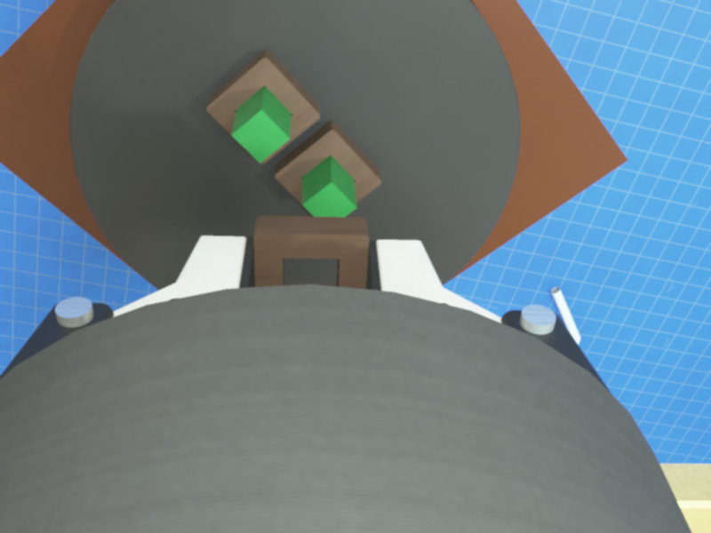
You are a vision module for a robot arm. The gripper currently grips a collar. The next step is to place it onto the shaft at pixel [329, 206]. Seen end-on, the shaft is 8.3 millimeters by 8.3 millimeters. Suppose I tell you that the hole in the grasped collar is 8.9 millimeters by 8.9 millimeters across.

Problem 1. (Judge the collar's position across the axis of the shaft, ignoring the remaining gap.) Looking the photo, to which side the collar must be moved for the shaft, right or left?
Right
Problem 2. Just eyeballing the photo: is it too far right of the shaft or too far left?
It's too far left.
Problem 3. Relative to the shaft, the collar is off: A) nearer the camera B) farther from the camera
A
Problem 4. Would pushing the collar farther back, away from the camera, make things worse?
No
